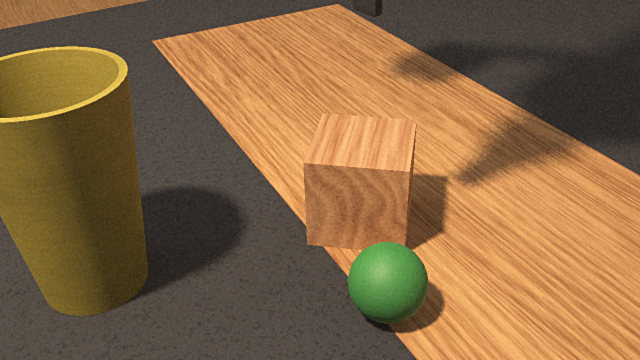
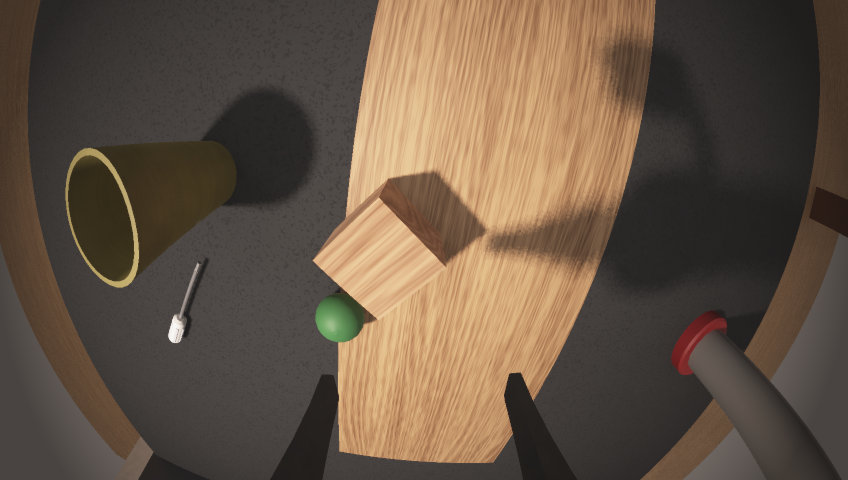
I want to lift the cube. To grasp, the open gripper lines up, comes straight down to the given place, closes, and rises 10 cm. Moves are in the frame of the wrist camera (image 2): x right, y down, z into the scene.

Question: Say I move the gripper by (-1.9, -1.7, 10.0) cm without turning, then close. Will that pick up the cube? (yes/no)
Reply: no

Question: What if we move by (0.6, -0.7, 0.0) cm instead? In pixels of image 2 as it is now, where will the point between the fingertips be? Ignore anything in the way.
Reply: (437, 370)

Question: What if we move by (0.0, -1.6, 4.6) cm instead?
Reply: (422, 317)

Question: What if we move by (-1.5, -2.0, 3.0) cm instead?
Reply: (388, 317)

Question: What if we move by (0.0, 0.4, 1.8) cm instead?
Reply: (421, 377)
